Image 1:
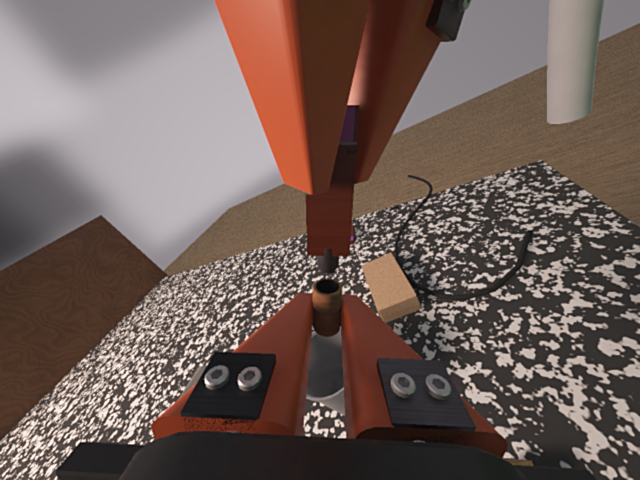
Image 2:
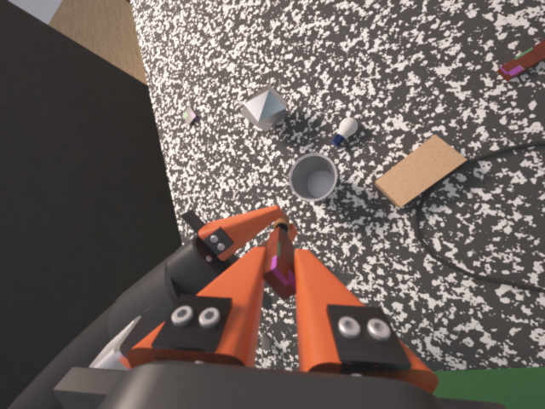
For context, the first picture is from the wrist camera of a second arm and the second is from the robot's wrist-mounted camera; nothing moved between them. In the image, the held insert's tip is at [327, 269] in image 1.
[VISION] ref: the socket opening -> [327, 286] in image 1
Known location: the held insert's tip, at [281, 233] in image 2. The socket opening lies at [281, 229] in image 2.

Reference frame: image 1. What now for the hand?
It's lined up and straight, so guide it straight in.
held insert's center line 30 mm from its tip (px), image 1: [329, 196]
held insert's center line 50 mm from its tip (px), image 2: [280, 274]
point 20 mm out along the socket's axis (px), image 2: [281, 240]
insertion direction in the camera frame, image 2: [0.06, -0.25, 0.97]
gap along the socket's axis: 8.4 mm
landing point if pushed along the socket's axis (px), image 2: [281, 229]
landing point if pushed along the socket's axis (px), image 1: [327, 286]
